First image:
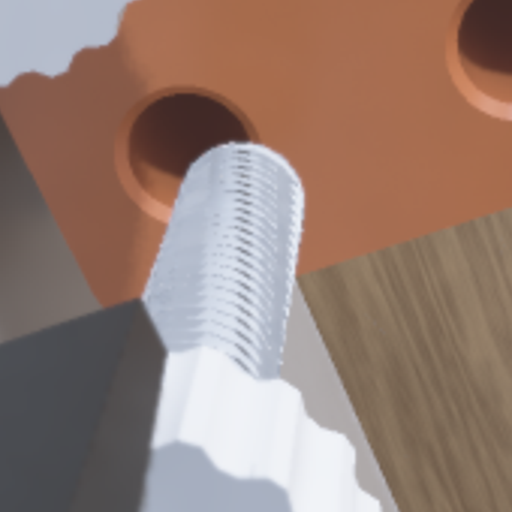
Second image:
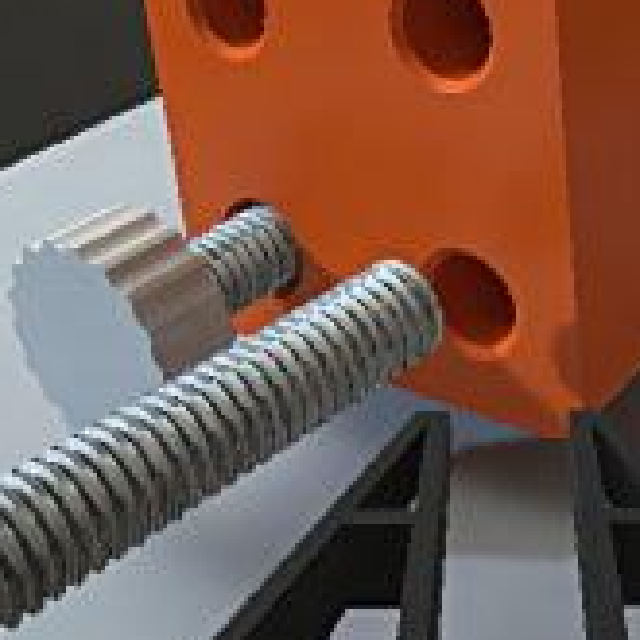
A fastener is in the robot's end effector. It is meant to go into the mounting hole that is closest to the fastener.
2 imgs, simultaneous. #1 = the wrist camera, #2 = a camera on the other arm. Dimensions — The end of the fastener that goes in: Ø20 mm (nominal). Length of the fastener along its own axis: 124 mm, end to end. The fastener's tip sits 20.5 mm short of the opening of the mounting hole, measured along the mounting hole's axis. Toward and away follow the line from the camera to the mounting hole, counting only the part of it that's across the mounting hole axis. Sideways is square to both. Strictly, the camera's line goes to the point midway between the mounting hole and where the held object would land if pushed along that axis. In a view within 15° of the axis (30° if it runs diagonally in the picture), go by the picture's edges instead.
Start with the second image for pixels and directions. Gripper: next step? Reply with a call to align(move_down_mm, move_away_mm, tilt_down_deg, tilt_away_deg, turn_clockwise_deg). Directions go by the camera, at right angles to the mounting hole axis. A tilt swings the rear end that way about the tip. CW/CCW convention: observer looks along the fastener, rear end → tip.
align(6.7, 8.1, 3, -4, 0)
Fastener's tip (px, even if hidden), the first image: (243,201)
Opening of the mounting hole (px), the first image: (189,158)
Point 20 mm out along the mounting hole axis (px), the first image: (178,209)
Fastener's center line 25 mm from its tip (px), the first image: (228,261)
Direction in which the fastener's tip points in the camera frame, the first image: [0.01, -0.55, 0.84]
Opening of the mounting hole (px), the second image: (467,304)
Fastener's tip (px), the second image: (407,306)
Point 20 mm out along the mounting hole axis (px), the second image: (406,350)
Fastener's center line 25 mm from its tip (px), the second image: (308,366)
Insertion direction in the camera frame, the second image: [0.58, -0.31, 0.76]
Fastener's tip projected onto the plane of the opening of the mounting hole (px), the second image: (470,261)
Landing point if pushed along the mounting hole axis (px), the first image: (250,149)
